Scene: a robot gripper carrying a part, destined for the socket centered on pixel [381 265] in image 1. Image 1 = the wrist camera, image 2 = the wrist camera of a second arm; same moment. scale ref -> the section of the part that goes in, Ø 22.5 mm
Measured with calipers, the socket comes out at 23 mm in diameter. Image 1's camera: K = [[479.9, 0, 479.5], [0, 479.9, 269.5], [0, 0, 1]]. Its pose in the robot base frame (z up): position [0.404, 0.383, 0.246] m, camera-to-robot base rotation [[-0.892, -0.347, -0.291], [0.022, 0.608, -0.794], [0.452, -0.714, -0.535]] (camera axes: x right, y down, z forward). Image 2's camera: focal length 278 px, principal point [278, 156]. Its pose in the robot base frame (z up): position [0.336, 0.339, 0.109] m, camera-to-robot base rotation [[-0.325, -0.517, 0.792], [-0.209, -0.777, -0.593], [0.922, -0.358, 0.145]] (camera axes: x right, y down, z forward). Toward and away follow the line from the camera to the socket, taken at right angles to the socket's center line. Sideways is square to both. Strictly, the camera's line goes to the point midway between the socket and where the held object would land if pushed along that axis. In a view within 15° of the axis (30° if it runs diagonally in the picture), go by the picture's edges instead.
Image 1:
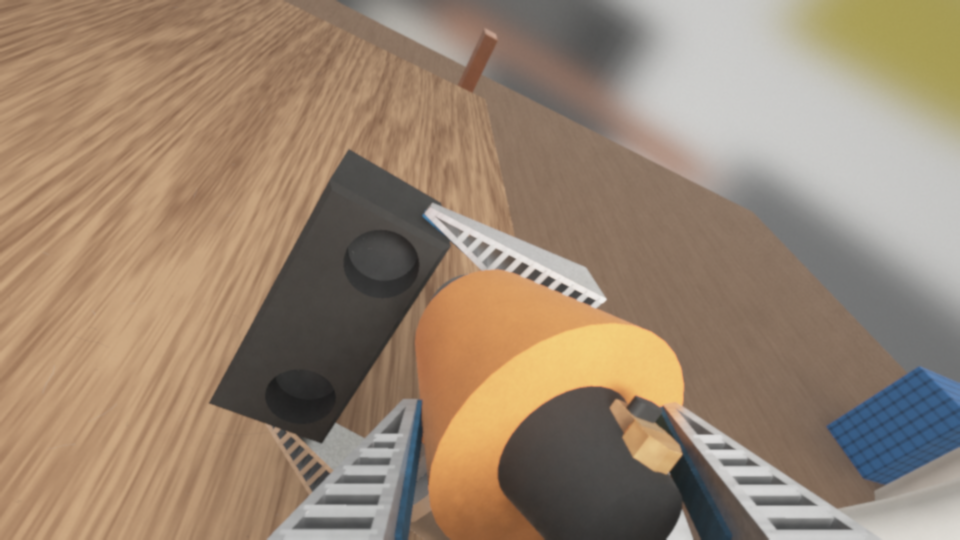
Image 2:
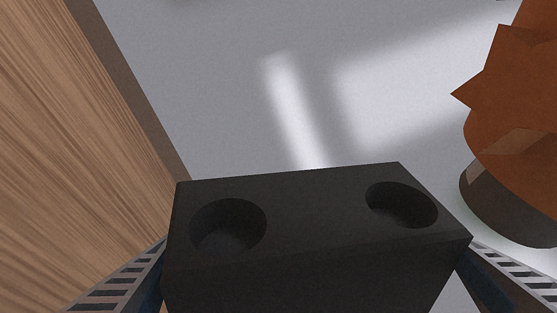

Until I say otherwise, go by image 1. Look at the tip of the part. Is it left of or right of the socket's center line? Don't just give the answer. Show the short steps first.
Tip at [464, 308], socket at [381, 265]
Gap along the axis ≈ 18.6 mm
Pushed straight in, it lands at [458, 280]
Its miss has a component of 75.1 px right
Scale that way ≈ 3.21 px/mm
Offset = 75.1 / 3.21 = 23.4 mm
=> right
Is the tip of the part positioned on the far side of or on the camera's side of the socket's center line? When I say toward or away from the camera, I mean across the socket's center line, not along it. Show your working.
Image 1: tip at [464, 308], socket at [381, 265]
Image 2: tip at [505, 205], socket at [400, 202]
Let g be the gap along the axis, d the offset away from image 1's camera, and s the offset to the right in image 1
s ≈ 23.4 mm
In image 1 it looks 9.4 mm out along the axis: 0.4 g + 0.9 d - 0.18 s = 9.4
In image 2 it looks 7.6 mm out along the axis: 0.8 g - 0.58 d - 0.14 s = 7.6
Solving: g = 18.6 mm, d = 6.9 mm
=> far side
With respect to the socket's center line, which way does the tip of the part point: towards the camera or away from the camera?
towards
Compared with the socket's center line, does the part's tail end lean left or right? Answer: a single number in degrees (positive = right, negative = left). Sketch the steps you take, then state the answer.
Tip at [464, 308]
50 mm back along its center line: [551, 427]
If it were straight, that would be at [492, 433]
The difference has a component of 61.3 px right
At about 5.07 px/mm, that's 61.3 / 5.07 = 12.1 mm
Its tail end leans asin(12.1 / 50) = 14° that way, so its tip points left
=> 14
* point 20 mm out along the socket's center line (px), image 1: [378, 294]
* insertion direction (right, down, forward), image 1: [-0.14, -0.41, 0.90]
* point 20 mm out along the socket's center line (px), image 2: [418, 151]
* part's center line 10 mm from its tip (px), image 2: [540, 177]
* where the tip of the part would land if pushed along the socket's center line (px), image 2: [472, 257]
